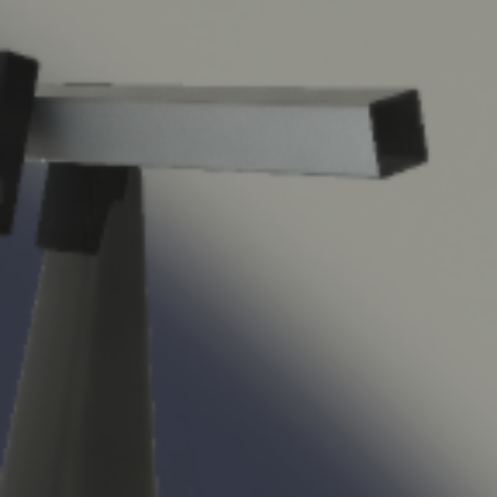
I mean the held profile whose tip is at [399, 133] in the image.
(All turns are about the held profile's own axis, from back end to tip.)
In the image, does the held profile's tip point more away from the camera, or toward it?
Toward
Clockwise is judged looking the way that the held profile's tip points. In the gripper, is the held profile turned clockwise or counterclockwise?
Clockwise
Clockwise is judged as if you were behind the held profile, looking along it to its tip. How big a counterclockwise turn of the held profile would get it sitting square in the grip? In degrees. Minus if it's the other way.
26
